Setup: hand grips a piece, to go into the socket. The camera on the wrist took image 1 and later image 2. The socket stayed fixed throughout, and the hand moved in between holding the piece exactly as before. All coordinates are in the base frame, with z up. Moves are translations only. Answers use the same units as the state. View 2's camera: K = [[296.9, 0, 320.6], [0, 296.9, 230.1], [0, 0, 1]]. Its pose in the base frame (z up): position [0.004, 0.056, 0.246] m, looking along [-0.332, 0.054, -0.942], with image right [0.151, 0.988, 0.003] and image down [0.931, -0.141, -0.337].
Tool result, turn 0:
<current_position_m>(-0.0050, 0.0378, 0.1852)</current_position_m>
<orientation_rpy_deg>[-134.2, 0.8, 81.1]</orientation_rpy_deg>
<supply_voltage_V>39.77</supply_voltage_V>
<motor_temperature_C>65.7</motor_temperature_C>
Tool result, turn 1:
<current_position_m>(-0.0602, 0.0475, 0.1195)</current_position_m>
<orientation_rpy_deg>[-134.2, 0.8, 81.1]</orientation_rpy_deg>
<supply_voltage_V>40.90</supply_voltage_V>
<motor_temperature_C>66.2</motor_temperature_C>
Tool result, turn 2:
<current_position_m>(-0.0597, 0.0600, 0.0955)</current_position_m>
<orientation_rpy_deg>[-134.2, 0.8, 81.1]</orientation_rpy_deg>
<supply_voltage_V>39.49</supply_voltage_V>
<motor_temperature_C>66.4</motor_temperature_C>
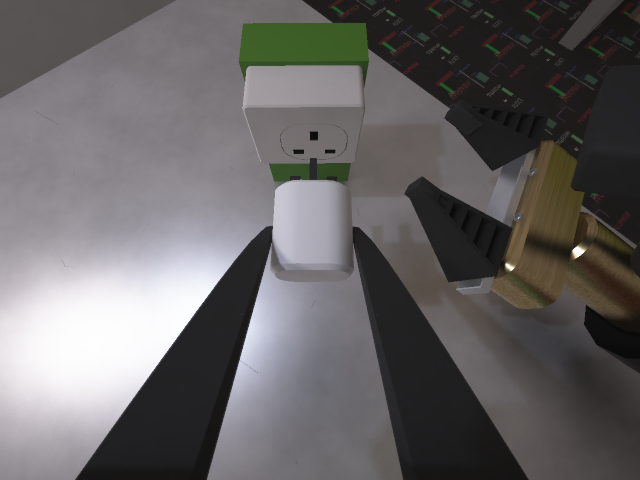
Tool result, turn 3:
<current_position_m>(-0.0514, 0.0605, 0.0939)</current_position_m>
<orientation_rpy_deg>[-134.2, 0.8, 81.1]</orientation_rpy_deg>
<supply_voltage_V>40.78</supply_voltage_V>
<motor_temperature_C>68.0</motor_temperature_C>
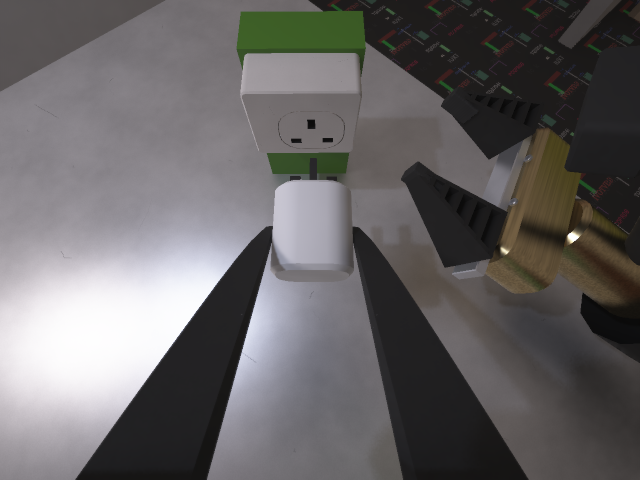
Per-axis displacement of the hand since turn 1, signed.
(0.0088, 0.0130, -0.0256)
